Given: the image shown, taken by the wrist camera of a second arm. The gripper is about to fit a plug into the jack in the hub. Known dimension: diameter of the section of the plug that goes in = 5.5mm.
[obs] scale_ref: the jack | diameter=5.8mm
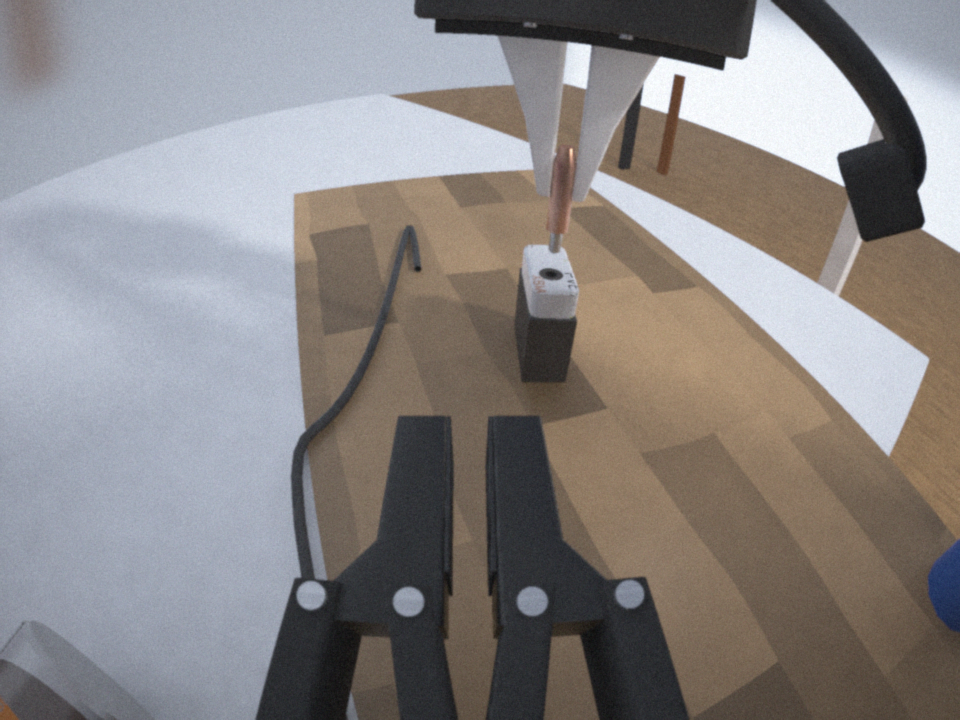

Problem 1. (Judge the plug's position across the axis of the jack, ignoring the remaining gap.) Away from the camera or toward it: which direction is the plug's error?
Toward the camera.
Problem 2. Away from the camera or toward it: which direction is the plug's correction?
Away from the camera.
